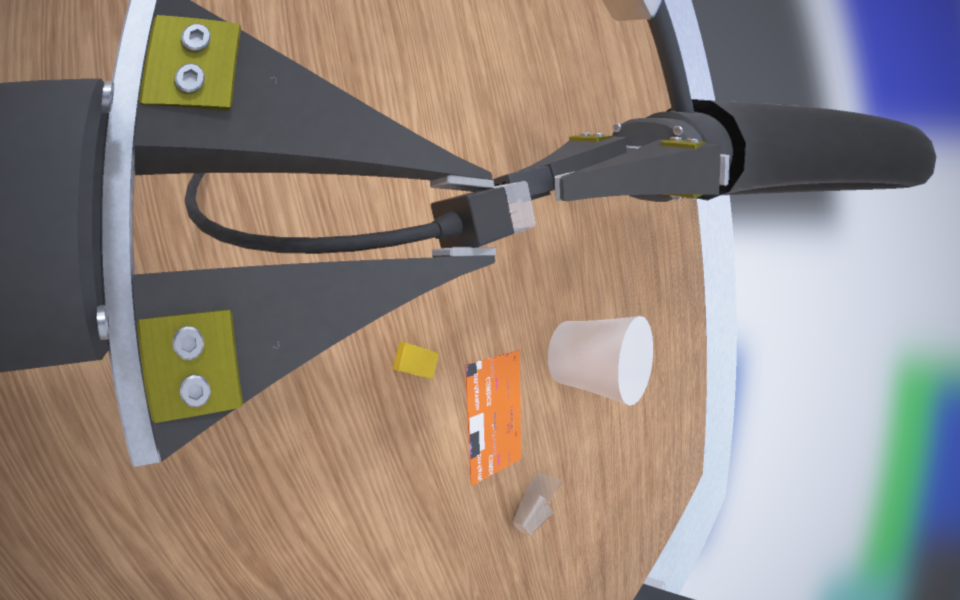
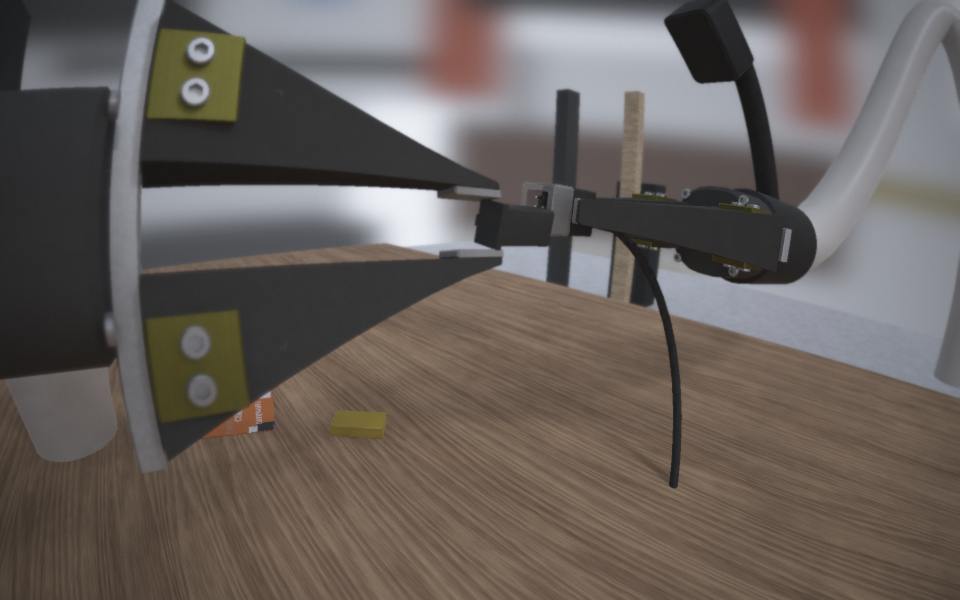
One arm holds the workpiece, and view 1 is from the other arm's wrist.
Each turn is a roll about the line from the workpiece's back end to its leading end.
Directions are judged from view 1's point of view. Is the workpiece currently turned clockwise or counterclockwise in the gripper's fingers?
counterclockwise
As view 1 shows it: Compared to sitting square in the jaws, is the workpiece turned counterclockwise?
yes
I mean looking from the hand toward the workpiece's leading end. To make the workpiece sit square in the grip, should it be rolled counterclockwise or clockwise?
counterclockwise
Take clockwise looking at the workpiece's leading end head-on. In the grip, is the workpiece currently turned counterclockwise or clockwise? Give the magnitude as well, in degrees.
17° counterclockwise
